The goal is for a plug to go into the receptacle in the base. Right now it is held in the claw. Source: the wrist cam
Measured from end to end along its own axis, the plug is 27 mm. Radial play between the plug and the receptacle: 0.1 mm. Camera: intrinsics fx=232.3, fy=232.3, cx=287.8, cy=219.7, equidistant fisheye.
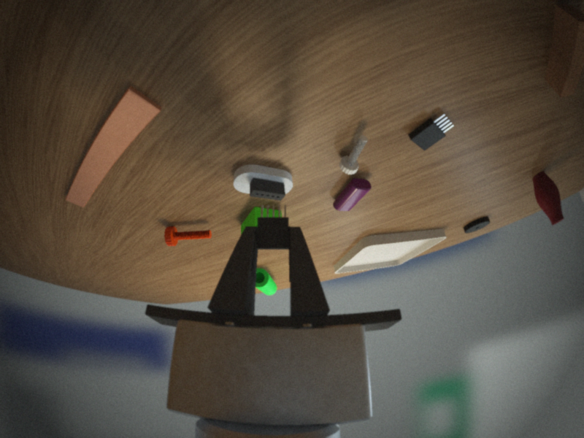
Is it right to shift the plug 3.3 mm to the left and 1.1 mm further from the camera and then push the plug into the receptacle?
No. Swing the plug's rear end 5 degrees to the right and 7 degrees nearer to the camera, pivoting on its tip. Roll it 25 degrees clockwise, as seen from its rear end. Then make that move, and slide it straight in.
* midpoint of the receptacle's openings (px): (267, 195)
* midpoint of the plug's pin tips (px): (273, 205)
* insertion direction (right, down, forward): [-0.09, -0.91, 0.41]
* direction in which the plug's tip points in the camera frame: [0.00, -0.95, 0.30]
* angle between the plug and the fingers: 22 degrees
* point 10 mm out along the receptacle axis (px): (268, 209)
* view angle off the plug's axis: 69 degrees
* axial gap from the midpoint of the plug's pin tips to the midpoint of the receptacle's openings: 7.7 mm
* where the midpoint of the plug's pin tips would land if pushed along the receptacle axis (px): (272, 194)
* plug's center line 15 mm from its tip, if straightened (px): (275, 227)
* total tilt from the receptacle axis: 9 degrees
